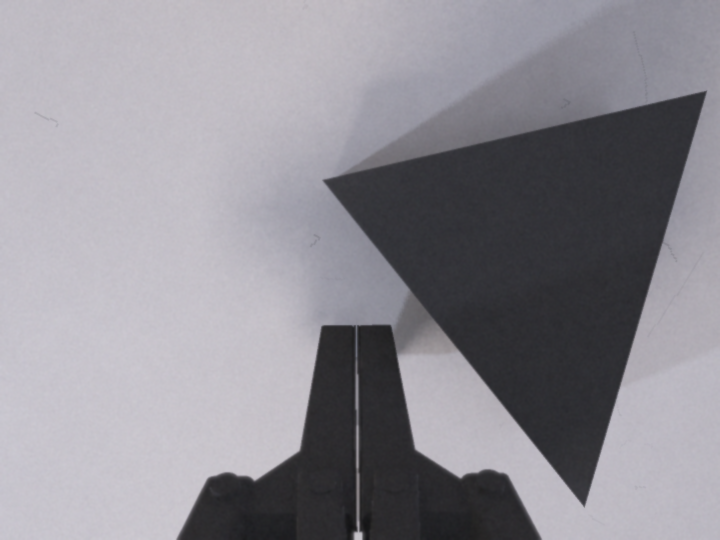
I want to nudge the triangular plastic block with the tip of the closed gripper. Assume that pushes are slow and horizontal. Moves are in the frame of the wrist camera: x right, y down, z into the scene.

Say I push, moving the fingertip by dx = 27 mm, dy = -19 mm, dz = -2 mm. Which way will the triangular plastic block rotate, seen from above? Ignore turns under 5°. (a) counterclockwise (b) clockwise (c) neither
c

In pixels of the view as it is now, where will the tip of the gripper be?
[469, 282]

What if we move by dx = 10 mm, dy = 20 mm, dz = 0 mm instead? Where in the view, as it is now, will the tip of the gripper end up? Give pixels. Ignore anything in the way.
[396, 444]

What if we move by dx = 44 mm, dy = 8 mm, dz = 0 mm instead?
[540, 394]
